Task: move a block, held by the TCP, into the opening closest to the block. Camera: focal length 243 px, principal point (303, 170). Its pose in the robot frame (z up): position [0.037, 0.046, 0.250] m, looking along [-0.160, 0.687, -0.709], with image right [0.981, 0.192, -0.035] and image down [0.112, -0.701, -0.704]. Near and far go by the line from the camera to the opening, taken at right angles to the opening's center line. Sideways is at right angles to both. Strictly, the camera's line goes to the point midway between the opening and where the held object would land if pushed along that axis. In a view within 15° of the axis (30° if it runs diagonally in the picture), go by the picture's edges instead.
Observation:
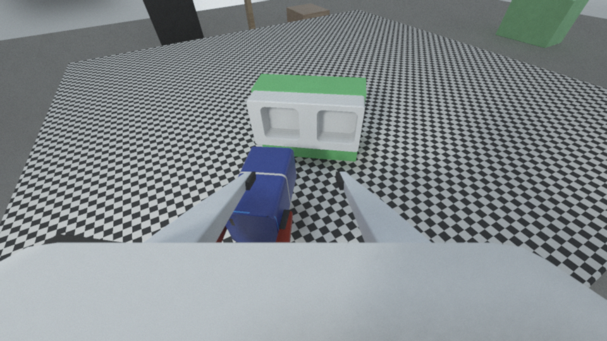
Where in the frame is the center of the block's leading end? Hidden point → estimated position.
(274, 163)

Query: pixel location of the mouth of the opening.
(280, 124)

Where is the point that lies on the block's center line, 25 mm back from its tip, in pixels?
(268, 180)

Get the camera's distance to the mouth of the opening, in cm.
31.2 cm

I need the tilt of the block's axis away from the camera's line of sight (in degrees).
45

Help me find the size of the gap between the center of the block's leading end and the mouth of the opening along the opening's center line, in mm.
69.8

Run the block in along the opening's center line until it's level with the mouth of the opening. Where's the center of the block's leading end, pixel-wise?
(288, 125)

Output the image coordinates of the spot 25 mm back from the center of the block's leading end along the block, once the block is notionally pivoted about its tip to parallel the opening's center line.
(268, 180)

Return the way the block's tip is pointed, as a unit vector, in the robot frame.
[-0.05, 1.00, -0.01]

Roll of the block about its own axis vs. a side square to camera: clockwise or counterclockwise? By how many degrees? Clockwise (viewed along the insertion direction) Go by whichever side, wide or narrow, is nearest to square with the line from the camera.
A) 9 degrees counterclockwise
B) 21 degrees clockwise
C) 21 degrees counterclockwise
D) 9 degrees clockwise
C

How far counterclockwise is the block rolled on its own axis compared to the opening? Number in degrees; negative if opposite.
1

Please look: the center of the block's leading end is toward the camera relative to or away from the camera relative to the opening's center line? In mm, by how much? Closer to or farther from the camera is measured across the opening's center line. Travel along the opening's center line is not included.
3.6 mm toward

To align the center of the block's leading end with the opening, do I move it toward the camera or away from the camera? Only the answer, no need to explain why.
Away

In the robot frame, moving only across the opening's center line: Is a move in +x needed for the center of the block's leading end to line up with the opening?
No

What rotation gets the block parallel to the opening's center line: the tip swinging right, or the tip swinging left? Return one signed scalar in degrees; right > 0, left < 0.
1

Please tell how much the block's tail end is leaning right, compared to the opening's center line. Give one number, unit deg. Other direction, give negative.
1

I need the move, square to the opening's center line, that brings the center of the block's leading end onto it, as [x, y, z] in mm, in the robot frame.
[-9.9, -0.3, 0.1]
